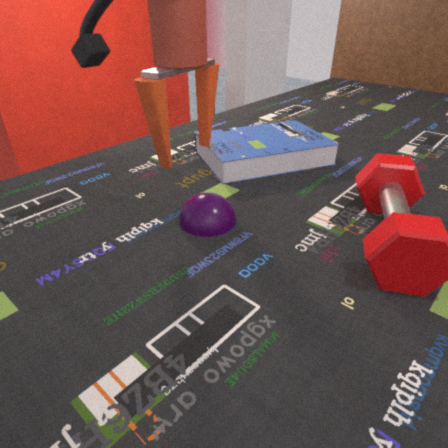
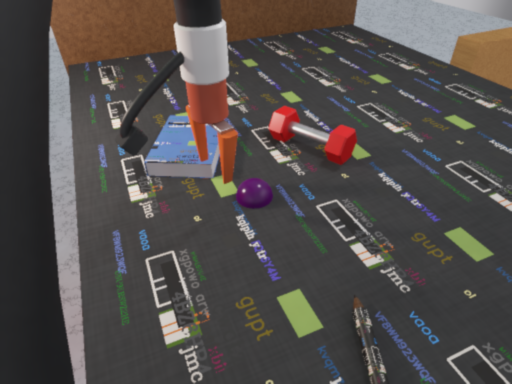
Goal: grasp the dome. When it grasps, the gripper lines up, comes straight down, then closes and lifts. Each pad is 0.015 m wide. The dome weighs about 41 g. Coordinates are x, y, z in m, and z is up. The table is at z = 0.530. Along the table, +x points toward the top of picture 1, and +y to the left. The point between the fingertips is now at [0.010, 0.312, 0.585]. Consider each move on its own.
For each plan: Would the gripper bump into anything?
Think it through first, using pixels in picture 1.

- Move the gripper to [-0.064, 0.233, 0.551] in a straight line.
Path of the gripper's tip: [186, 156] to [256, 212]
Height above the table: 0.055 m to 0.021 m
Nothing is in the way.
Answer: No

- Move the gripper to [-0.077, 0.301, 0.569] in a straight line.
Path of the gripper's tip: [186, 156] to [190, 204]
Height above the table: 0.055 m to 0.039 m
Nothing is in the way.
Answer: No
